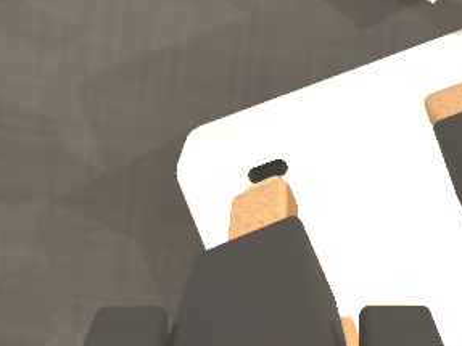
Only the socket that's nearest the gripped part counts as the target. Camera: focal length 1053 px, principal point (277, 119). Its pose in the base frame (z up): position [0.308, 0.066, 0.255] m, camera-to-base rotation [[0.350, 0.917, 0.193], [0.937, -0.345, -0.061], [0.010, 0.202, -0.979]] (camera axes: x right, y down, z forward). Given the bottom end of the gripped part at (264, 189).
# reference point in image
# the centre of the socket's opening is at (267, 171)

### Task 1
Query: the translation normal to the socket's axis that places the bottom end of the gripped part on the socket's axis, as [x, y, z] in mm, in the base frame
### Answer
[1.7, 0.1, 0.0]

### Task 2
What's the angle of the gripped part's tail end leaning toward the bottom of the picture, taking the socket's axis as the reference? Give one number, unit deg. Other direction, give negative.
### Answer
0

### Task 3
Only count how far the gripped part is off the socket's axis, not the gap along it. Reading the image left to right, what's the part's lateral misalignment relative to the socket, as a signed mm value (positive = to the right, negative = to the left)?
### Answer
-1 mm

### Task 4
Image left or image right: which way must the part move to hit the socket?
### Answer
Image right

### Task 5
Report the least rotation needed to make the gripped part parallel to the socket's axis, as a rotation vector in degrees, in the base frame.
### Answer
[0, 0, 0]

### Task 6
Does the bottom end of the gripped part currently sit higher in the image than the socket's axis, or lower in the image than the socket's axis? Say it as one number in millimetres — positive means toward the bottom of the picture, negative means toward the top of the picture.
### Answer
-2

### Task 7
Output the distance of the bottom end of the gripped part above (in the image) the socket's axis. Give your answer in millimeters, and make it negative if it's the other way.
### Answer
2

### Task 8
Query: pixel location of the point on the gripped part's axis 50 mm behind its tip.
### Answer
(264, 271)

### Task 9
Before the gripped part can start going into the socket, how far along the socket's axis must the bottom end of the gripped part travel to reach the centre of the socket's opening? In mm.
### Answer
Unclear when looking along the axis: about 3 to 28 mm. A look from the side would settle it.

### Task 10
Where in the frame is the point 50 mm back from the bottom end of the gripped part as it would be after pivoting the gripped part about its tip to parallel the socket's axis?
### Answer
(264, 271)

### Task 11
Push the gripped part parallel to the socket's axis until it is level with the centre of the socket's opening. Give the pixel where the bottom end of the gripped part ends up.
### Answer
(264, 165)

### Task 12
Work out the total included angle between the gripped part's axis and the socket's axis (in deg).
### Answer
0 degrees
